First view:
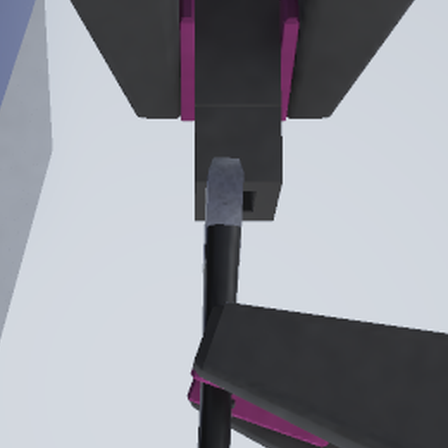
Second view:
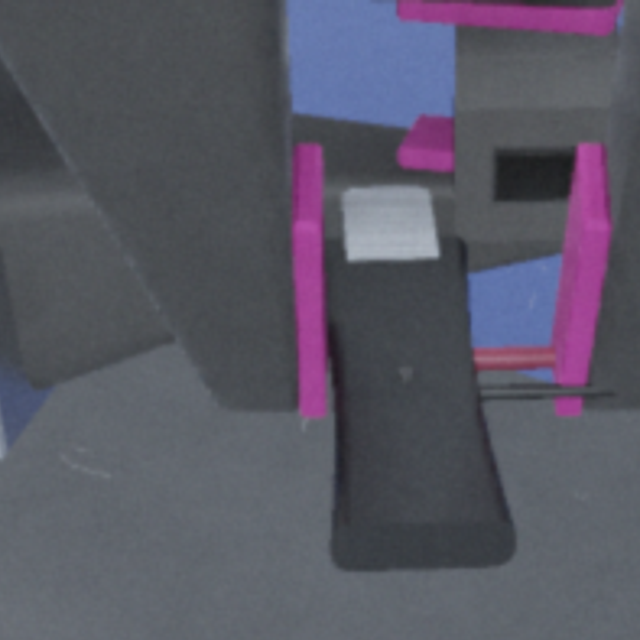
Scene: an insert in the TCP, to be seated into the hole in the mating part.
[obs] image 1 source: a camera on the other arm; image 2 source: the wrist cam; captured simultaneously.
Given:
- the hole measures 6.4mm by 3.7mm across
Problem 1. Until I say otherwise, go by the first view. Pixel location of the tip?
(225, 165)

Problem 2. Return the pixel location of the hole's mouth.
(236, 202)

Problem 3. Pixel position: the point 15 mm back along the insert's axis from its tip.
(219, 308)

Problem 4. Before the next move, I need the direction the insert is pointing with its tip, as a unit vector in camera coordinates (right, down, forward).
[0.04, -0.99, 0.09]

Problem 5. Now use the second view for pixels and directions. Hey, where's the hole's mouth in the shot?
(540, 176)

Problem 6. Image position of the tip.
(384, 204)

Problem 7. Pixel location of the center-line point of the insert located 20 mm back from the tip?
(401, 356)

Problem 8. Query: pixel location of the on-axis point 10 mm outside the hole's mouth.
(545, 242)

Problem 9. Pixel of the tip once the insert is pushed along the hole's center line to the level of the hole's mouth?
(384, 202)

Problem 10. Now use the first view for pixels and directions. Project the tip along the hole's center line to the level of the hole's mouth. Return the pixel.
(224, 162)

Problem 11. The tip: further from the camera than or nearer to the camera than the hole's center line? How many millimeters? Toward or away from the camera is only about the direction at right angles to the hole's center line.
11 mm nearer

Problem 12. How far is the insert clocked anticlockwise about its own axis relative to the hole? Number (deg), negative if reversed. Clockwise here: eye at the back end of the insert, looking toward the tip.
-2

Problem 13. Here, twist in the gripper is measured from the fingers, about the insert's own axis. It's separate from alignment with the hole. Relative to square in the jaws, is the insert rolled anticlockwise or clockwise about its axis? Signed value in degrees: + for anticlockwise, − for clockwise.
0

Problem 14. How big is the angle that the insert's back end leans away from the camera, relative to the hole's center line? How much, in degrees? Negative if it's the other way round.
5

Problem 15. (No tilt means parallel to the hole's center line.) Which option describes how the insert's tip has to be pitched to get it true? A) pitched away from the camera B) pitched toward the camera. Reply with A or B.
A

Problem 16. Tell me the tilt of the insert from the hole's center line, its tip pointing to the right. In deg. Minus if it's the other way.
3

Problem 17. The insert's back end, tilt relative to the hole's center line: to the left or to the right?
left

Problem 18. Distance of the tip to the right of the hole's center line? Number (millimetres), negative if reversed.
-1

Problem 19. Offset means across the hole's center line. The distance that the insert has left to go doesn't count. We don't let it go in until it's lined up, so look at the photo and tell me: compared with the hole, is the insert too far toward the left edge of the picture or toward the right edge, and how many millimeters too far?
Toward the left edge, 1 mm
